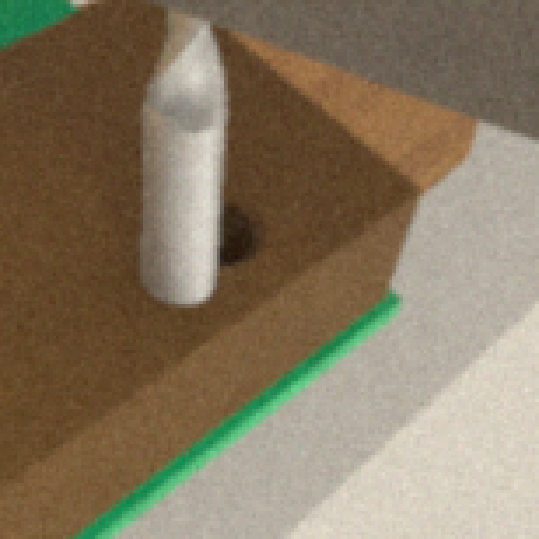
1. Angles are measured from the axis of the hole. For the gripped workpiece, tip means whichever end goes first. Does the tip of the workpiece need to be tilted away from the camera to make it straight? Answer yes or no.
yes
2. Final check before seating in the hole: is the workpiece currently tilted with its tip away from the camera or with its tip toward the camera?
It is tilted with its tip 6° toward the camera.
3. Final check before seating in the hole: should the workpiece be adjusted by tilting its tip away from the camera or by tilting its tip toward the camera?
It should be adjusted by tilting its tip 6° away from the camera.
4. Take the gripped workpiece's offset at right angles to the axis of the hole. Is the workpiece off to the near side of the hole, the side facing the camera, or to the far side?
near
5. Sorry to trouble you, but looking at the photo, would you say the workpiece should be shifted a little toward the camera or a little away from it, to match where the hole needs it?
away
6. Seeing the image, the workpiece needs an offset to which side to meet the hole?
The right
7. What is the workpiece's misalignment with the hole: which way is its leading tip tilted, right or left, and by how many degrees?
Right, 5 degrees
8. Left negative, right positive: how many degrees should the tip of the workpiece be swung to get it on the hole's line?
-5°
